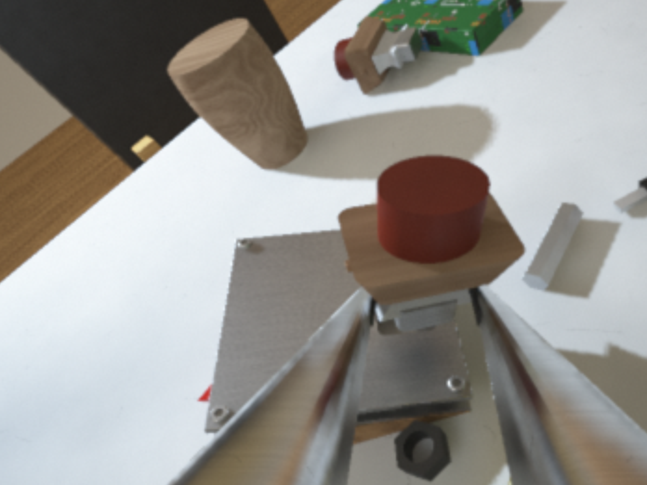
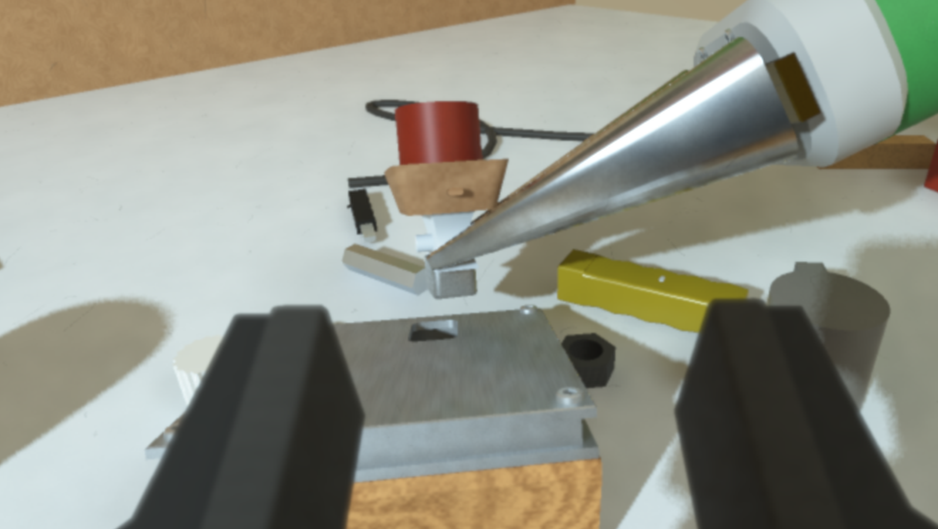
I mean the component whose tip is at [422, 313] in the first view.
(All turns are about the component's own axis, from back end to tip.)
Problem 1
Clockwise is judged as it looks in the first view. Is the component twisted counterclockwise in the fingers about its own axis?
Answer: Yes
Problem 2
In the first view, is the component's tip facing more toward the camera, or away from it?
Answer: Away
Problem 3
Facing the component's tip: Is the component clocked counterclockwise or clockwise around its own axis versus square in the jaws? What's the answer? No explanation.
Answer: Clockwise
